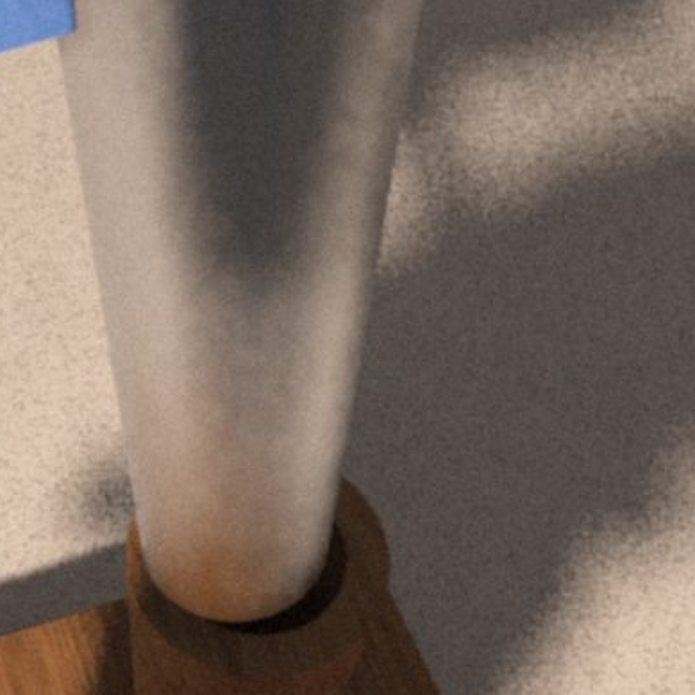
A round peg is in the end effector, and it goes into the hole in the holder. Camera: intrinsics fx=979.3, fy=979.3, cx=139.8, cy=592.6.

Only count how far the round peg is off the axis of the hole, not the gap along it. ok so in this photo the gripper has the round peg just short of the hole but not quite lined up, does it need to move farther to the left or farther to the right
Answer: farther to the right
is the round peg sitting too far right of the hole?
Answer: no
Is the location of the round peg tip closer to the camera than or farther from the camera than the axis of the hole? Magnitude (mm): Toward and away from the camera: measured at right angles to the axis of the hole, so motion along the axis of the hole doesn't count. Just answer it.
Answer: 2.0 mm closer
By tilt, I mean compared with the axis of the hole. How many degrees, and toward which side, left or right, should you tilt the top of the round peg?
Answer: 3.8 degrees, right
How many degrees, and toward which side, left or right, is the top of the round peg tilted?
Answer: 3.8 degrees, left
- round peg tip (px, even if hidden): (234, 544)
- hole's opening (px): (257, 554)
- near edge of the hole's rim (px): (245, 634)
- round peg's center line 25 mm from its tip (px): (234, 426)
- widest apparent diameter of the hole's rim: 179 px
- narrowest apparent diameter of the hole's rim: 154 px
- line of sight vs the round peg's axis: 30.1°
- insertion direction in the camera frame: [0.02, 0.45, 0.89]
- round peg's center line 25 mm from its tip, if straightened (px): (249, 427)
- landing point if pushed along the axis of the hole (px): (231, 563)
